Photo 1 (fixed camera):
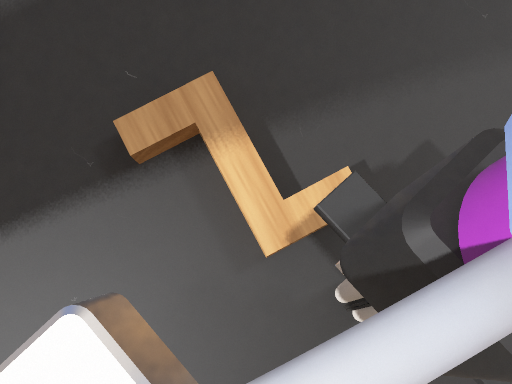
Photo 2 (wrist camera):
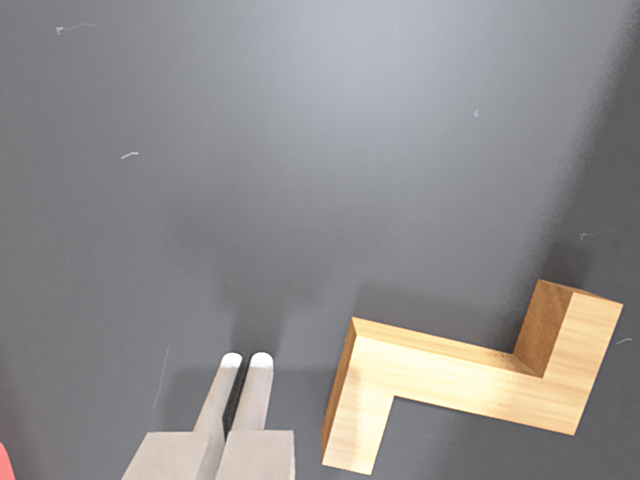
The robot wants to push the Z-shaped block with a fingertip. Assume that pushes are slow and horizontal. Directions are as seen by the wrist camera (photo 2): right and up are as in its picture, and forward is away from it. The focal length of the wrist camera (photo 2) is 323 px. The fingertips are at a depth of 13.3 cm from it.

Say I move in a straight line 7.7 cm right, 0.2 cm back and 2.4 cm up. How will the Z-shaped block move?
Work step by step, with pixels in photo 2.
The push goes from (248, 365) to (438, 309).
In photo 2, it goes mostly right.
The center of mass is at (457, 373). Projected to the push's height, it's at (454, 369).
The push's line passes above the center of mass.
Pushing right, above the center of mass, turns it clockwise.
Answer: It slides, and turns clockwise by about 20° (seen from above).

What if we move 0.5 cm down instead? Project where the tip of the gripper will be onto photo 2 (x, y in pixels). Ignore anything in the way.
(248, 377)

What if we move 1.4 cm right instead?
(282, 365)
